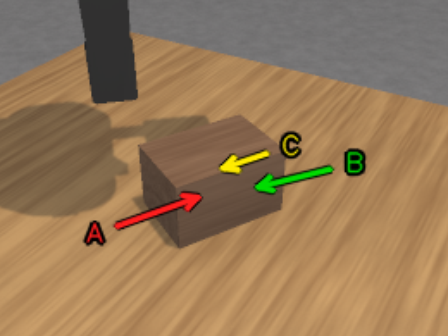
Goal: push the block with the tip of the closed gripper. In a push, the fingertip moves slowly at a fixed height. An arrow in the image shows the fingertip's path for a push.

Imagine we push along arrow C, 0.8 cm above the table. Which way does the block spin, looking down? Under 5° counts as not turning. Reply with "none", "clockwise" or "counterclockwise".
counterclockwise
